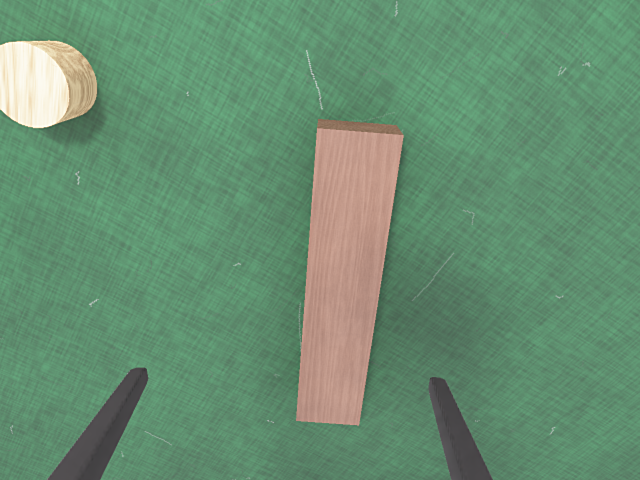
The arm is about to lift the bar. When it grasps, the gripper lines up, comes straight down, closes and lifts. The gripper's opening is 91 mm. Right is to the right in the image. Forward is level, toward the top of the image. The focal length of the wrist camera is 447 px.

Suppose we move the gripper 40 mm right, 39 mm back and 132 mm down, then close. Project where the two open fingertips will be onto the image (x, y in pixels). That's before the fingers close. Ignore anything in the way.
(299, 277) and (444, 282)

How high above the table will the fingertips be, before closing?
5 mm

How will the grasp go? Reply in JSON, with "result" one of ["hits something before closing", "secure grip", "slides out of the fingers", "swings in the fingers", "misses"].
{"result": "secure grip"}

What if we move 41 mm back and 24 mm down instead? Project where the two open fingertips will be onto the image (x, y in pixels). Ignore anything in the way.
(185, 410) and (406, 418)

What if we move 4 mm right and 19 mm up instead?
(135, 421) and (455, 432)

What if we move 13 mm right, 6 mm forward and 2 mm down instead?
(186, 356) and (469, 365)

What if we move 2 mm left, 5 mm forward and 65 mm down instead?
(195, 264) and (397, 270)

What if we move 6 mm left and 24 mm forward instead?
(116, 311) and (417, 321)

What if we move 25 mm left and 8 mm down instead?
(81, 357) and (349, 366)

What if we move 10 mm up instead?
(135, 396) and (435, 406)

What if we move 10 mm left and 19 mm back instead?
(127, 417) and (392, 426)
